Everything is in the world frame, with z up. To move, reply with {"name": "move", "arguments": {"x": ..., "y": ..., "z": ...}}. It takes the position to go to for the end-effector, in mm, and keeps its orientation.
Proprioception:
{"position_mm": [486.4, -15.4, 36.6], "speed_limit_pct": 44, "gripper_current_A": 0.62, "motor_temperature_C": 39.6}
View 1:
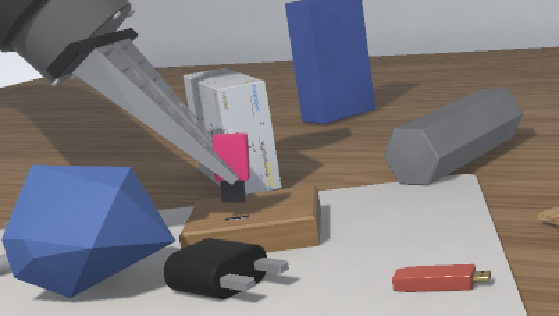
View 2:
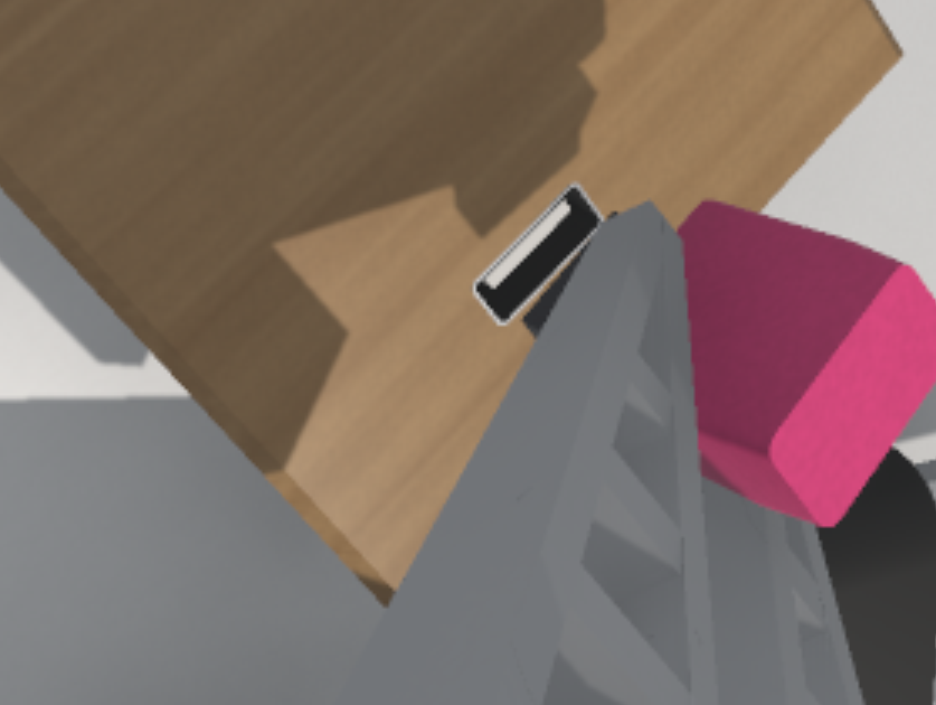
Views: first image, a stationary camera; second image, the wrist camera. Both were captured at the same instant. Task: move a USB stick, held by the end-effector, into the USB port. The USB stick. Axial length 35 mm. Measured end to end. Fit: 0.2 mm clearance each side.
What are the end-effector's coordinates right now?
[486.4, -15.4, 36.6]
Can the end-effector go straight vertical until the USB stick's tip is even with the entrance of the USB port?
{"name": "move", "arguments": {"x": 486.4, "y": -15.4, "z": 28.0}}
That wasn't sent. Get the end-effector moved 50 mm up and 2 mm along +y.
{"name": "move", "arguments": {"x": 486.4, "y": -13.4, "z": 86.6}}
